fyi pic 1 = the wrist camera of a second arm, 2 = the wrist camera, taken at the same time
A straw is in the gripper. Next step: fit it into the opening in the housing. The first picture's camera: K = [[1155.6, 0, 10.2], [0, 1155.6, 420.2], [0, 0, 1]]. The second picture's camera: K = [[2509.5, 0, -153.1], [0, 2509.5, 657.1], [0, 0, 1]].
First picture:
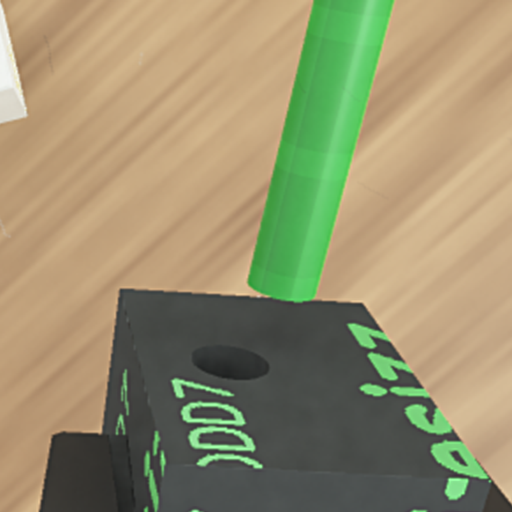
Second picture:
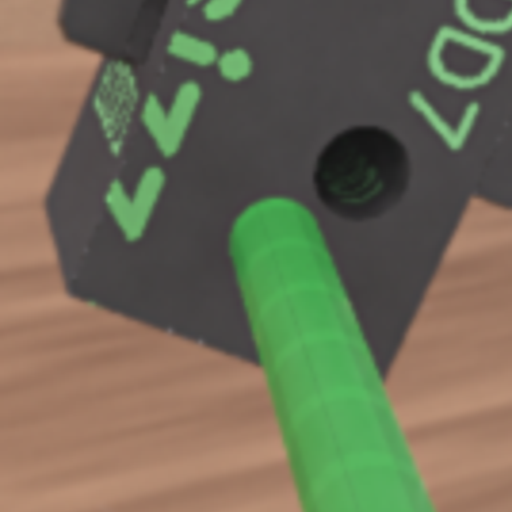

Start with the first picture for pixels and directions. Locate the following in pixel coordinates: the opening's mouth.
(229, 362)
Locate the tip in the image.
(281, 287)
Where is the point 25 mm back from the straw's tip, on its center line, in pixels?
(340, 53)
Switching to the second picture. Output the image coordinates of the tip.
(275, 242)
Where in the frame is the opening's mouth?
(362, 173)
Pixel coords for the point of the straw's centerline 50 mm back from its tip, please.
(337, 425)
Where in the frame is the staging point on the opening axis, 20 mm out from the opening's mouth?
(406, 230)
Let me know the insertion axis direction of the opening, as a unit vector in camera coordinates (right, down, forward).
[0.01, -0.40, 0.92]
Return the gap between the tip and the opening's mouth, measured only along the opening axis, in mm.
6 mm
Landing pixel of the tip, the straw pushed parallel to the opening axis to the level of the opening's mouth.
(265, 225)
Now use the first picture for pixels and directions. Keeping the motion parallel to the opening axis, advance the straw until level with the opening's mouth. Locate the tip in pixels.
(271, 337)
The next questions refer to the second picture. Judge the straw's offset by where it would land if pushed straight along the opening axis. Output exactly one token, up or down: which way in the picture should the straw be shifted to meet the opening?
up
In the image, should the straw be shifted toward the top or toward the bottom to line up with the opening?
Toward the top
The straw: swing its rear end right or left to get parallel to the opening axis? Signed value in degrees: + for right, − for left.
3
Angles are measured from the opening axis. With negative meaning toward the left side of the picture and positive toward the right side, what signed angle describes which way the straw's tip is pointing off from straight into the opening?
+3°
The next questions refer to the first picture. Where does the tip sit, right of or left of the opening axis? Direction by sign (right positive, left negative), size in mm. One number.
4
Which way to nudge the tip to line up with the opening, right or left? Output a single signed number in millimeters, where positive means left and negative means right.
4
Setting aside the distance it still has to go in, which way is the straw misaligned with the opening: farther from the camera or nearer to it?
Farther
